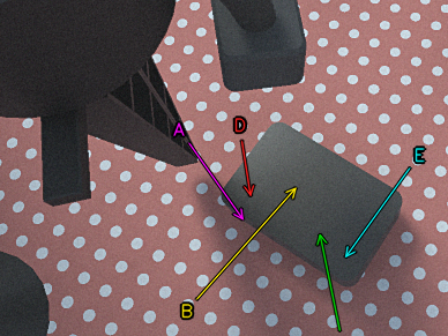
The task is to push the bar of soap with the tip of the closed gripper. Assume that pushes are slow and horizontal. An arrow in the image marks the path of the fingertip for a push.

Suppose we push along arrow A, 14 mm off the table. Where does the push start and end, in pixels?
From (189, 143) to (242, 218)

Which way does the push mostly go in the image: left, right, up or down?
down

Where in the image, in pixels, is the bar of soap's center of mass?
(313, 203)

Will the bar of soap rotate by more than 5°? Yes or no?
Yes
